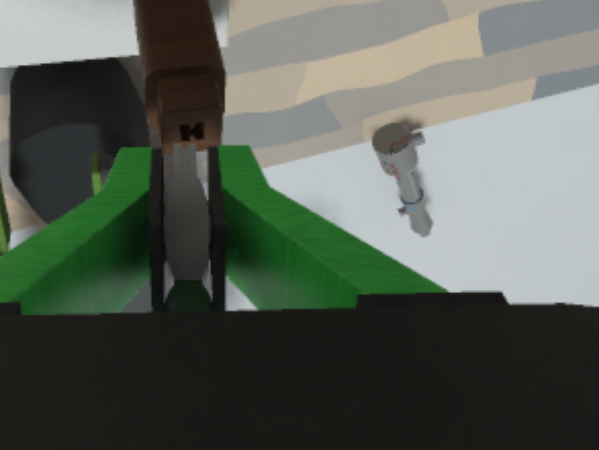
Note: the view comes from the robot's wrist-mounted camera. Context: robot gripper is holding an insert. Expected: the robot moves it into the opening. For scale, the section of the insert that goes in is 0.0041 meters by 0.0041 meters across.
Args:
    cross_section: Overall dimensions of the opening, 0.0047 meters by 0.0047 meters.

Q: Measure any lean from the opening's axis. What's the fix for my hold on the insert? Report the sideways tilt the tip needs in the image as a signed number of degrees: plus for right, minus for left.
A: -6°
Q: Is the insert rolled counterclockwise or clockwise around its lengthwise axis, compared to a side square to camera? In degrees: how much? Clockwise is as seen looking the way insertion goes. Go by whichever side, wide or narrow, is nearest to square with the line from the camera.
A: Unclear from this view: probably between 22° clockwise and 11° counterclockwise. A closer look or another angle would help.
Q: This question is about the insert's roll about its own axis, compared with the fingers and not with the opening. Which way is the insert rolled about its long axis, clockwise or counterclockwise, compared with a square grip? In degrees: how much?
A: Unclear from this view: somewhere between 20° clockwise and 14° counterclockwise. I'd look again from closer, or from another side.
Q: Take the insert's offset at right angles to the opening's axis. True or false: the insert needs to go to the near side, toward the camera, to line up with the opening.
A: False
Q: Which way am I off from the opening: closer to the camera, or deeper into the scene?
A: Closer to the camera.
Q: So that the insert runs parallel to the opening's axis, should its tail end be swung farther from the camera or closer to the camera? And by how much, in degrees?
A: farther, 5°
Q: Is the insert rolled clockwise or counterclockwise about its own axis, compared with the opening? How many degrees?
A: Hard to tell from this view: somewhere between 7° clockwise and 26° counterclockwise. I'd look again from closer, or from another side.
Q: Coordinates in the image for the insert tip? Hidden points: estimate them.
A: [185, 150]
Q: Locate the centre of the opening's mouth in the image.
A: [192, 132]
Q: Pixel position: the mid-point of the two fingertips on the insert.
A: [185, 188]
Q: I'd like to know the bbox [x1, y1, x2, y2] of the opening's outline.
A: [180, 122, 204, 141]
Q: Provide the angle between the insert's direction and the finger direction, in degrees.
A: 18°
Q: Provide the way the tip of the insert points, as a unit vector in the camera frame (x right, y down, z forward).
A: [-0.01, -0.75, 0.66]
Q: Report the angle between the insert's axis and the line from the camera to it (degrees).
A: 43°
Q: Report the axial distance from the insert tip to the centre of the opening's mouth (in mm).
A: 7 mm
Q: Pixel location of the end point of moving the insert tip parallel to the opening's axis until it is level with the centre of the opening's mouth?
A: [180, 123]
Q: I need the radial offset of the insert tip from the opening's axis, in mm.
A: 4 mm
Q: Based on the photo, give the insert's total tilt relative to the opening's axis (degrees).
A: 7°
